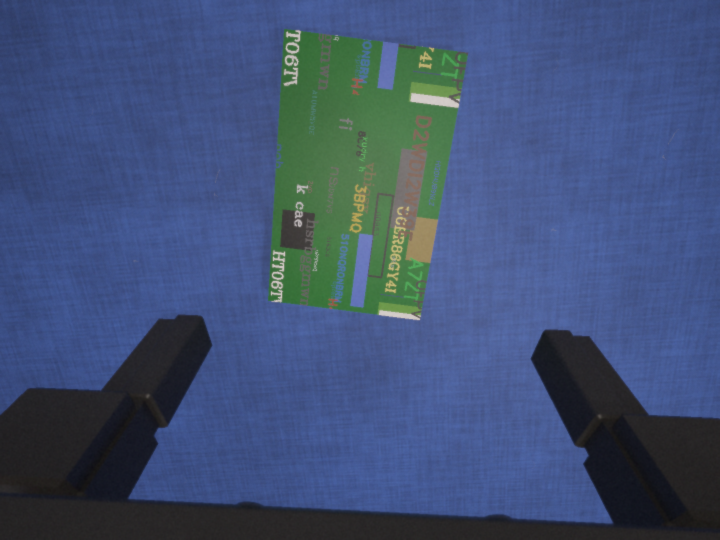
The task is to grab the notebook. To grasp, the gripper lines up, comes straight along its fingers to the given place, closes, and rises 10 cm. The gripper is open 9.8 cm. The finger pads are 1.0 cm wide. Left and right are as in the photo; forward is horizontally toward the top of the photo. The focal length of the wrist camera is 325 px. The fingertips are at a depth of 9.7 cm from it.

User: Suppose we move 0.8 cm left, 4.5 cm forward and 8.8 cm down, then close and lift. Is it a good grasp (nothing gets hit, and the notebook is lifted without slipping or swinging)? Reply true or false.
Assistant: true

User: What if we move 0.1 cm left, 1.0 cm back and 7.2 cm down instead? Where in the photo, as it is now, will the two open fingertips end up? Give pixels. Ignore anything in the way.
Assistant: (274, 289) and (461, 297)

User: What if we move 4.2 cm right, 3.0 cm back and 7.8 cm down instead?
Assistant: (356, 322) and (535, 329)

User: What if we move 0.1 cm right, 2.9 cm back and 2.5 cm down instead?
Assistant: (249, 370) and (496, 381)

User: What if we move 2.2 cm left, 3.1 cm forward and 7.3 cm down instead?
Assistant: (228, 212) and (425, 218)

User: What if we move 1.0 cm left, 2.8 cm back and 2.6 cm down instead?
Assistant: (222, 367) and (468, 378)

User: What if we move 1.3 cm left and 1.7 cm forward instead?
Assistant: (158, 276) and (497, 289)
